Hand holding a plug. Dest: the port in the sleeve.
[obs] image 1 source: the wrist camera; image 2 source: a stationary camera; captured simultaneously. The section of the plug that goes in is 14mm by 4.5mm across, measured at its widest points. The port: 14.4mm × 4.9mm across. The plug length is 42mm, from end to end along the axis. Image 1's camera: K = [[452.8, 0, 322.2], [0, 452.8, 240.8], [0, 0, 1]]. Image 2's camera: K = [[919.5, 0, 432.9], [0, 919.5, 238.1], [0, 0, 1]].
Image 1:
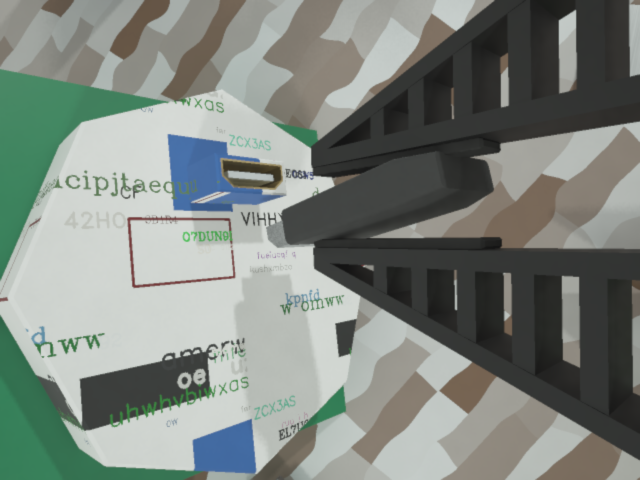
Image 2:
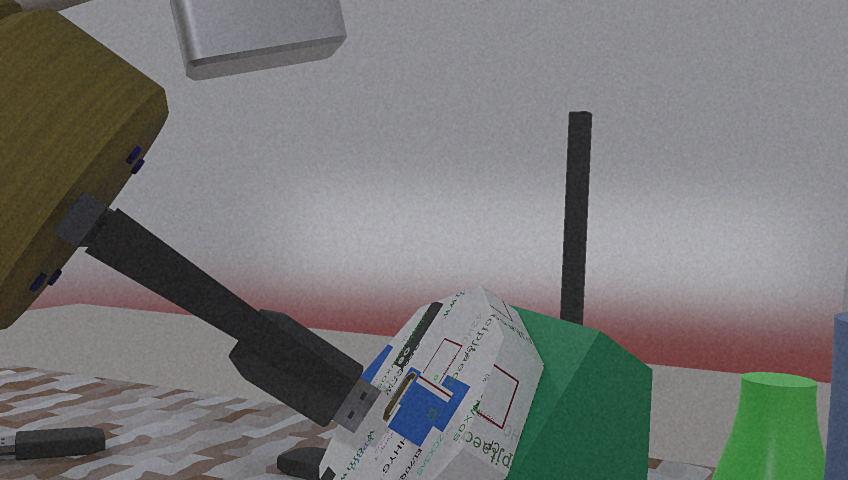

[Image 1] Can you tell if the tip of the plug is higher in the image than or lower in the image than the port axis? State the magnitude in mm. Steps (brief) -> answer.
Tip at (293, 237), port at (253, 175)
Gap along the axis ≈ 0.5 mm
Pushed straight in, it lands at (292, 237)
Its miss has a component of 70.4 px down in the image
Scale that way ≈ 4.75 px/mm
Offset = 70.4 / 4.75 = 14.8 mm
Answer: 14.8 mm lower

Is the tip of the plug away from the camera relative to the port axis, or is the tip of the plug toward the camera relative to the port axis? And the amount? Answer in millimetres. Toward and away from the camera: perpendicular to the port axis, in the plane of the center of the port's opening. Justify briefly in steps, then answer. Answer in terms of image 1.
Image 1: tip at (293, 237), port at (253, 175)
Image 2: tip at (365, 410), port at (398, 395)
Let g be the gap along the axis, d the offset away from image 1's camera, and s the offset downward in image 1
s ≈ 14.8 mm
In image 1 it looks 2.8 mm out along the axis: 0.62 g + 0.78 d - 0.1 s = 2.8
In image 2 it looks 5.7 mm out along the axis: 0.92 g - 0.1 d + 0.39 s = 5.7
Solving: g = 0.5 mm, d = 5.1 mm
Answer: 5.1 mm away

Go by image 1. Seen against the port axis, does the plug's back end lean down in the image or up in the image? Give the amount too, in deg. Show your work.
Tip at (293, 237)
30 mm back along its center line: (402, 196)
If it were straight, that would be at (406, 214)
The difference has a component of 18.1 px up in the image
At about 5.91 px/mm, that's 18.1 / 5.91 = 3.1 mm
Its back end leans asin(3.1 / 30) = 6° that way, so its tip points down in the image
Answer: 6 deg up
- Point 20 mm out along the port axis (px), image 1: (319, 149)
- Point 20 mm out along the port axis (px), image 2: (340, 358)
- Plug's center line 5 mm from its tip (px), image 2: (352, 401)
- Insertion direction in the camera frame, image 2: [0.76, 0.55, 0.34]
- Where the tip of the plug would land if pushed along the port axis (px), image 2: (366, 411)
